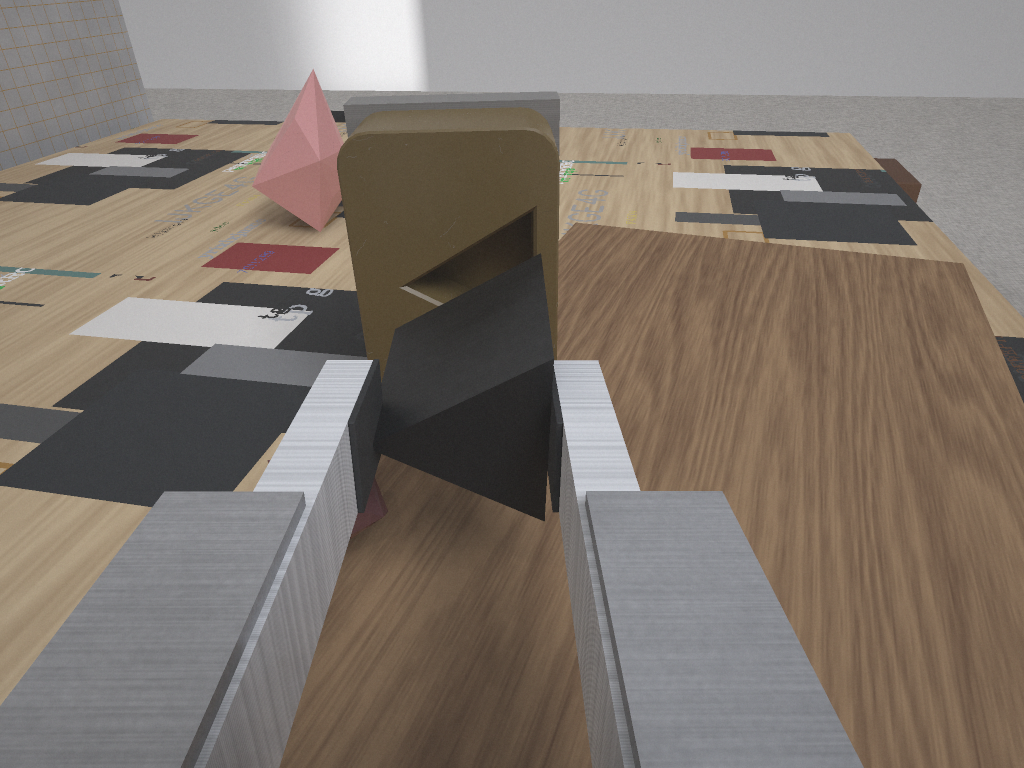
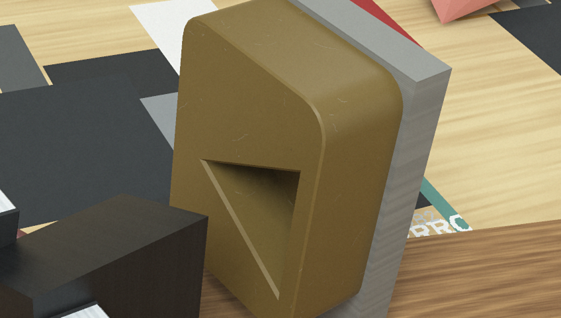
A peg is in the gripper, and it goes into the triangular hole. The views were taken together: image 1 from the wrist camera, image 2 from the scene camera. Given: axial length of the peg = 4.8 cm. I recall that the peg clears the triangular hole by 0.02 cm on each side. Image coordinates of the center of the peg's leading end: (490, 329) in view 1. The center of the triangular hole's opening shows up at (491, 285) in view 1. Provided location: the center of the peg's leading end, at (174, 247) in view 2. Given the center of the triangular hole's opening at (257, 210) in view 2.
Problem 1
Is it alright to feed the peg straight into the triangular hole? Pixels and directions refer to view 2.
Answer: Not yet. Twist the peg 2° anticlockwise, as seen from its rear end. Then slide it straight in.
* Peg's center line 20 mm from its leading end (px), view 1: (489, 371)
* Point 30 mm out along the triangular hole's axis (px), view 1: (490, 332)
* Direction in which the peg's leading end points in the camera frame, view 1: [-0.02, -0.57, 0.82]
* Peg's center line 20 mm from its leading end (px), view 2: (109, 278)
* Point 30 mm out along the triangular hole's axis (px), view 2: (169, 249)
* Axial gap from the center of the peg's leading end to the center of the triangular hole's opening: 28.3 mm
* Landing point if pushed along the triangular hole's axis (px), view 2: (257, 210)
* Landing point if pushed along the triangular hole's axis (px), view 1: (491, 285)
